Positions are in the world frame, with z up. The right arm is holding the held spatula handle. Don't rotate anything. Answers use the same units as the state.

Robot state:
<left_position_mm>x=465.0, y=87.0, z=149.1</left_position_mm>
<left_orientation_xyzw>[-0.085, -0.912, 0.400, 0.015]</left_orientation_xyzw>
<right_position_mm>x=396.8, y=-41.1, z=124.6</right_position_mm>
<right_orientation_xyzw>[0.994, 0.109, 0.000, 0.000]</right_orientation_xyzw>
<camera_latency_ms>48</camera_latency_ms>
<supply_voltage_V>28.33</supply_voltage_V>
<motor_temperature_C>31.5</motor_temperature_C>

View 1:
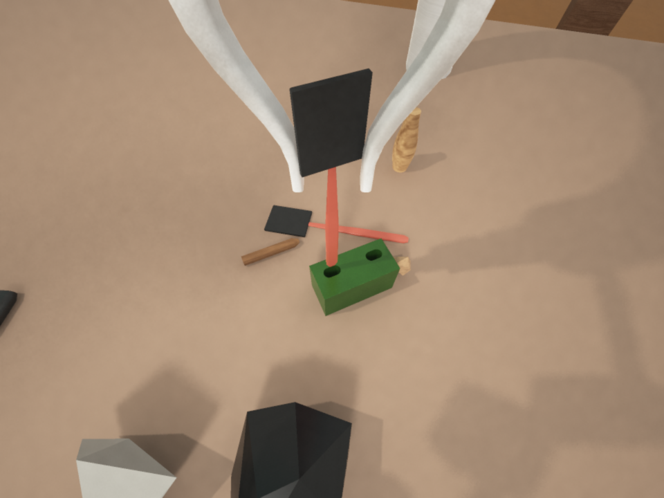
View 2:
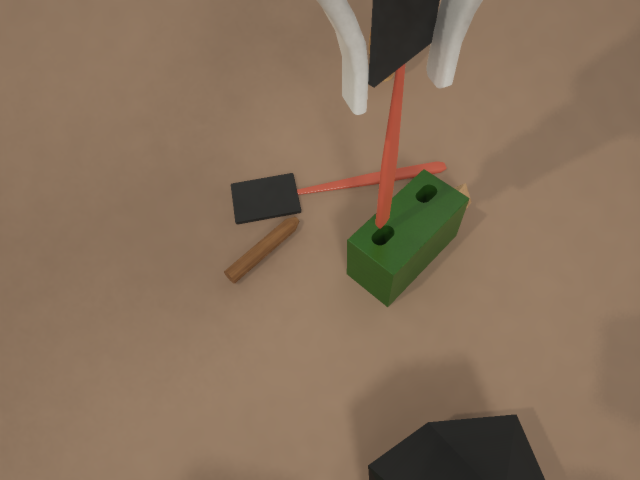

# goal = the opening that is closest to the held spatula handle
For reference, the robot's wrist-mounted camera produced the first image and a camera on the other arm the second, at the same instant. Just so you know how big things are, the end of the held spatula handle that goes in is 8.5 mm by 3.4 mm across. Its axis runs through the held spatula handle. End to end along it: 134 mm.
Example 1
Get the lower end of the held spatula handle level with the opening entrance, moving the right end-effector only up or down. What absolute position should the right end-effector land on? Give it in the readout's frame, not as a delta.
x=396.8, y=-41.1, z=118.2

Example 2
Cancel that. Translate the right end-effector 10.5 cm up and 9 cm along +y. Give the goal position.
x=396.8, y=48.9, z=229.6
